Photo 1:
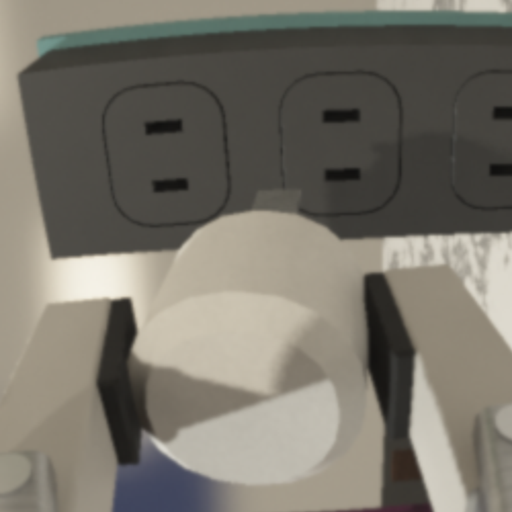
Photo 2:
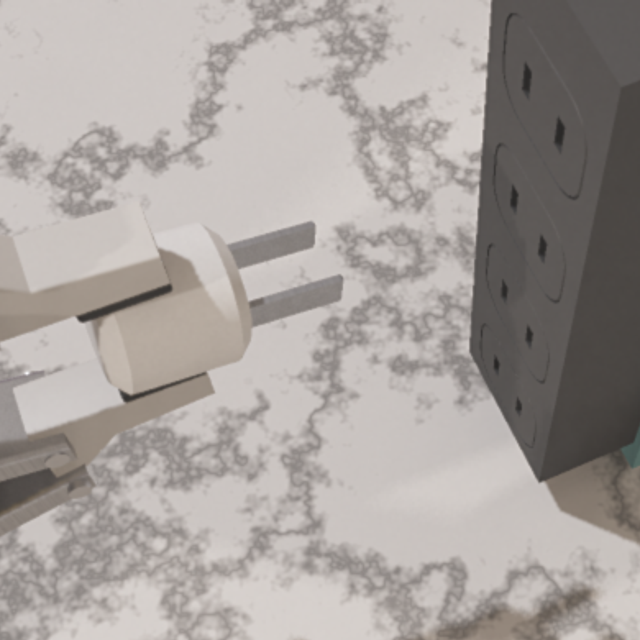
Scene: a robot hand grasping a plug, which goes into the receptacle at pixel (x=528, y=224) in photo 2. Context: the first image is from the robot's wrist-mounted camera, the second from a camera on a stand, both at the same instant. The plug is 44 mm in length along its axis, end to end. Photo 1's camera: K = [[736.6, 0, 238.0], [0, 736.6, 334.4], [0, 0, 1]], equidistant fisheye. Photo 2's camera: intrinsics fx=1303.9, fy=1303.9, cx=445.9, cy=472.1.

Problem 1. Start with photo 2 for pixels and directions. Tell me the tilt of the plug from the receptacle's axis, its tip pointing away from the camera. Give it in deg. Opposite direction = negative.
8
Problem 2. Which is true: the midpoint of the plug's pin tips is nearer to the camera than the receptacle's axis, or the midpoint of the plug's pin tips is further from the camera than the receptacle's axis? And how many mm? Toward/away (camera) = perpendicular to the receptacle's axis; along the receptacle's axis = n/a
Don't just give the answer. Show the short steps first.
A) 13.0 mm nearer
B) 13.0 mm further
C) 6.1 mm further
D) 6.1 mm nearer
Photo 2: tip at (328, 260), receptacle at (528, 224)
Photo 1: tip at (282, 232), receptacle at (341, 145)
Let g be the gap along the axis, d the offset away from photo 2's camera, and s the offset downward in photo 2
s ≈ -7.2 mm
In photo 2 it looks 36.3 mm out along the axis: 0.95 g + 0.3 d = 36.3
In photo 1 it looks 8.4 mm out along the axis: 0.33 g + 0.75 d - 0.58 s = 8.4
Solving: g = 42.3 mm, d = -13.0 mm
So: A
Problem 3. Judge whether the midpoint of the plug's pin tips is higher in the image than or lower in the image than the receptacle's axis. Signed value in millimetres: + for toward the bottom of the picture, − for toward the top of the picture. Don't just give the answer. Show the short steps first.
Tip at (328, 260), receptacle at (528, 224)
Gap along the axis ≈ 42.0 mm
Pushed straight in, it lands at (534, 181)
Its miss has a component of 38.0 px toward the top of the picture
Scale that way ≈ 5.24 px/mm
Offset = 38.0 / 5.24 = 7.3 mm
So: -7.3
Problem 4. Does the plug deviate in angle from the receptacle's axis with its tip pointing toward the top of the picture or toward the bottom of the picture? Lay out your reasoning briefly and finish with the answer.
Tip at (328, 260)
30 mm back along its center line: (170, 306)
If it were straight, that would be at (173, 319)
The difference has a component of 12.5 px toward the top of the picture
At about 5.75 px/mm, that's 12.5 / 5.75 = 2.2 mm
Its tail end leans asin(2.2 / 30) = 4° that way, so its tip points toward the bottom of the picture
So: Down
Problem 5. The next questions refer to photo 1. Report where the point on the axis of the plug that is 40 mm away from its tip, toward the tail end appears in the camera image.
(246, 389)
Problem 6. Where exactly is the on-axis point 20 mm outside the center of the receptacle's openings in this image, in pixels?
(356, 179)
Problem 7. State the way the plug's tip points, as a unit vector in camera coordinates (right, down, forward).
[0.15, -0.53, 0.83]
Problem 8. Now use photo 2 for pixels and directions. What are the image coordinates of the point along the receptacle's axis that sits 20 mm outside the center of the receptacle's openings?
(436, 259)
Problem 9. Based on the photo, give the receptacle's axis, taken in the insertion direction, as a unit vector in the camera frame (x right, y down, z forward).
[0.91, -0.38, 0.18]
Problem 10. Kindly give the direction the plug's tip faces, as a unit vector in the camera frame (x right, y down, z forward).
[0.89, -0.32, 0.31]
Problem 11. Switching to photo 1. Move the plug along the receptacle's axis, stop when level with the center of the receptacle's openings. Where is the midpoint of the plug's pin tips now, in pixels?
(270, 148)
